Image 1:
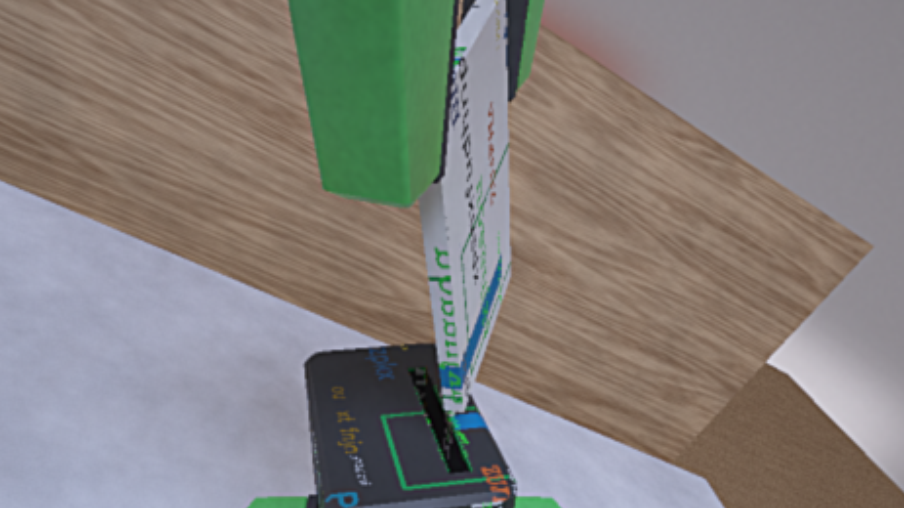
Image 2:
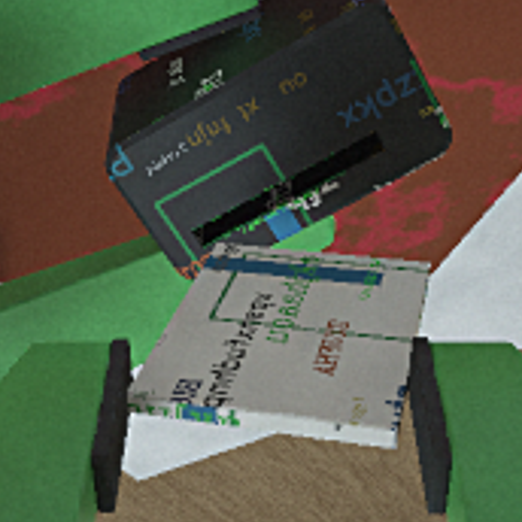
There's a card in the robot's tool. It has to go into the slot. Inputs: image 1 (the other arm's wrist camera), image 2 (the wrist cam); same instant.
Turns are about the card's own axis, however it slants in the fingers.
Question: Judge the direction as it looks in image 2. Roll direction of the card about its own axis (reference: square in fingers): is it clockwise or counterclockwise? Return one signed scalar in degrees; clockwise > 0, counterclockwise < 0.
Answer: 0.1
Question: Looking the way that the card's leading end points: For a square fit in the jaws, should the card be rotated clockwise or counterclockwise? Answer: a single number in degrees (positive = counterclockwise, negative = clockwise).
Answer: 0.1
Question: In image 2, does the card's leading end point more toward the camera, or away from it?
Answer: away
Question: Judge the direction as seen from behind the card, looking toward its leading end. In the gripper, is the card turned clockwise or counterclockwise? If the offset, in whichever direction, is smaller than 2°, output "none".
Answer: none
